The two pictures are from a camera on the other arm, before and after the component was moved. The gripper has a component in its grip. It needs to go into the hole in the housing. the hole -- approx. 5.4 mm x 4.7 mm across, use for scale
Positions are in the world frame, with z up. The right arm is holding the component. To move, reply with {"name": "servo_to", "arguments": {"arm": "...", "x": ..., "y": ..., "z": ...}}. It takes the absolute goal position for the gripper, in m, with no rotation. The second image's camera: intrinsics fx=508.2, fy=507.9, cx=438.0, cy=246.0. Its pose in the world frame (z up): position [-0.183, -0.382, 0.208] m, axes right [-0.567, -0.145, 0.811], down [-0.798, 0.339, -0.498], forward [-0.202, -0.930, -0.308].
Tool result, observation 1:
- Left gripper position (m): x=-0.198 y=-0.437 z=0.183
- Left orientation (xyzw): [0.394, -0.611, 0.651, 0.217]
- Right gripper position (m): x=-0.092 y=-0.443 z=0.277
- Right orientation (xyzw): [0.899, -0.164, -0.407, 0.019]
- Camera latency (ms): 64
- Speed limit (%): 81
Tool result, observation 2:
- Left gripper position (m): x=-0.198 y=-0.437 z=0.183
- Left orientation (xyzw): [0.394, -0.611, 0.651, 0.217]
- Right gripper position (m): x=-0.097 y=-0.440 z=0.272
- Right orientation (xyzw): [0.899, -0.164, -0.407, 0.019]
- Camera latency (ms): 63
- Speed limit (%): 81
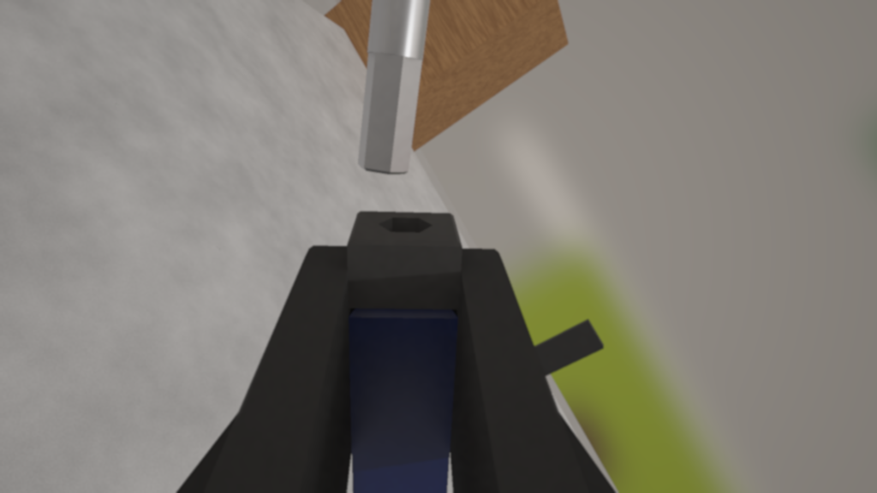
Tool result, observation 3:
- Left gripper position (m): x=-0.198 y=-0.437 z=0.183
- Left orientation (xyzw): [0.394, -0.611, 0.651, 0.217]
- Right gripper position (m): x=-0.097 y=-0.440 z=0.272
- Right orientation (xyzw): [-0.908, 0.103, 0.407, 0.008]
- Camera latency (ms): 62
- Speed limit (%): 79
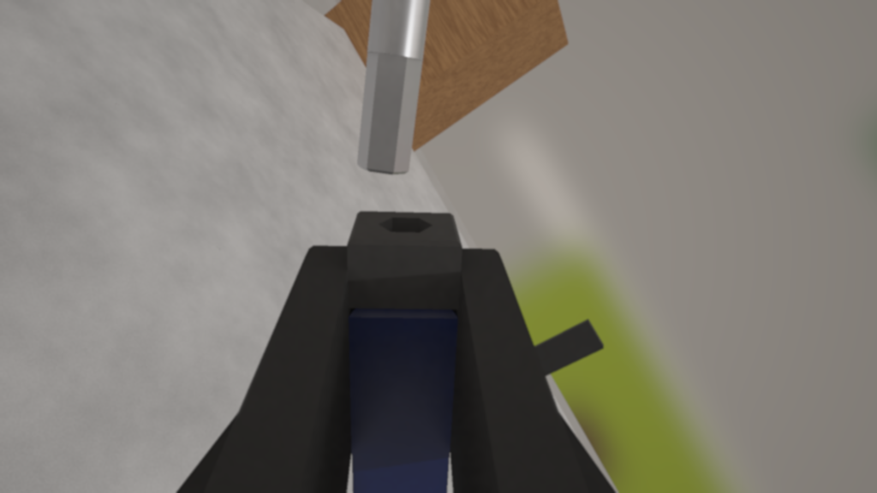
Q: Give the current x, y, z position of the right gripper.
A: x=-0.097 y=-0.440 z=0.272
